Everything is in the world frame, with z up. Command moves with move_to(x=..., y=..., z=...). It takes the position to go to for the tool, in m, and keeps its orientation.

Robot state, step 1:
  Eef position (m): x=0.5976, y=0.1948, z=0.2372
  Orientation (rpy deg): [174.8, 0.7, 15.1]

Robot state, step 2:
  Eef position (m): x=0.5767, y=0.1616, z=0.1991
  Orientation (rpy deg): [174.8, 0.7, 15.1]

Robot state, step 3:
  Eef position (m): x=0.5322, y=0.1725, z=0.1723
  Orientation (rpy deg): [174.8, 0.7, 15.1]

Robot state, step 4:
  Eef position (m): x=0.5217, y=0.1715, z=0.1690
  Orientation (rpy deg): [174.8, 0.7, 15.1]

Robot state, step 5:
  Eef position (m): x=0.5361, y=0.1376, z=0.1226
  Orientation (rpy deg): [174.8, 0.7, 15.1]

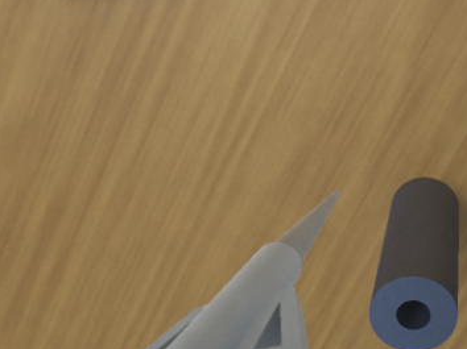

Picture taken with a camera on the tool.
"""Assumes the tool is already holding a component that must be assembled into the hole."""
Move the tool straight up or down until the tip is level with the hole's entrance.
move_to(x=0.5361, y=0.1376, z=0.1202)
